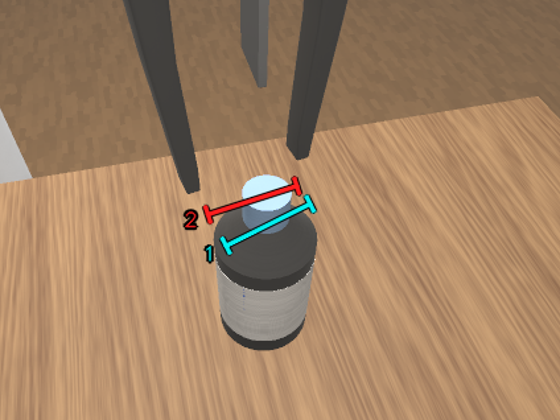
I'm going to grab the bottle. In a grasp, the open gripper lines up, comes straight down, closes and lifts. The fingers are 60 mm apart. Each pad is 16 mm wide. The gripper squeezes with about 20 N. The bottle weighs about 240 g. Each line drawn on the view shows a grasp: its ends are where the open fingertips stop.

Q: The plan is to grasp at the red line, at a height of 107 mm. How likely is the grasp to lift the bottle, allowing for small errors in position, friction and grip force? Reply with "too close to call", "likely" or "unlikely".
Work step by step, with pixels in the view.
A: Open fingertips: [207, 214] and [296, 186]
Way in: clear.
The fingers overlap it by 23 mm from their tips.
They meet a corner or a slope.
That's too steep for friction to hold.
Answer: unlikely
